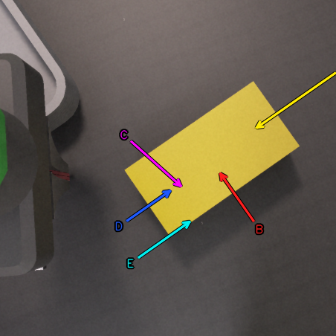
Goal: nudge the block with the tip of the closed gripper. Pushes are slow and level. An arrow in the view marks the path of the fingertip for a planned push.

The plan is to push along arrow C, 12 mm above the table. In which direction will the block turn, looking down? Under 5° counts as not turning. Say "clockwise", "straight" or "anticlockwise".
anticlockwise
